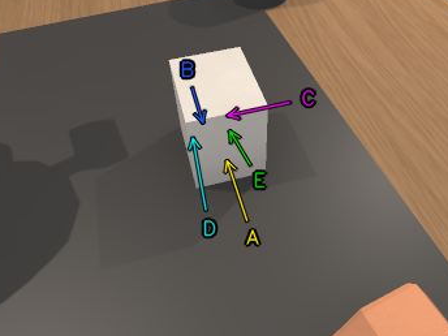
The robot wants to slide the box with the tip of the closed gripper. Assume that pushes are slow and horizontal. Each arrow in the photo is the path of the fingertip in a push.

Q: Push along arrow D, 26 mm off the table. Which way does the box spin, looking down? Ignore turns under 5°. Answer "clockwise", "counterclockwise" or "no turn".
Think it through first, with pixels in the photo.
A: The push goes from (205, 210) to (192, 138).
In the photo, it goes mostly up.
The center of mass is at (218, 117). Projected to the push's height, it's at (219, 125).
The push's line passes left of the center of mass.
Pushing up, left of the center of mass, turns it clockwise.
Answer: clockwise
